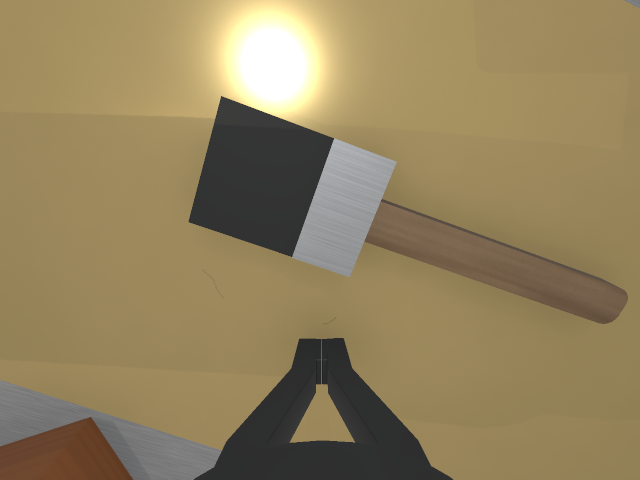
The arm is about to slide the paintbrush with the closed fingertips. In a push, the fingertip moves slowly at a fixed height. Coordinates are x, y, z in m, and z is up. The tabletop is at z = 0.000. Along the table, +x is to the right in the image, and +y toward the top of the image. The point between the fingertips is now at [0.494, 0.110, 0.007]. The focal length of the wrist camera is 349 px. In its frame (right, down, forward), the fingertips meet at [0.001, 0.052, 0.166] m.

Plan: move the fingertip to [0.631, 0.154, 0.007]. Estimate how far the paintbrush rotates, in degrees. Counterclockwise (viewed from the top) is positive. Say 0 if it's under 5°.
13
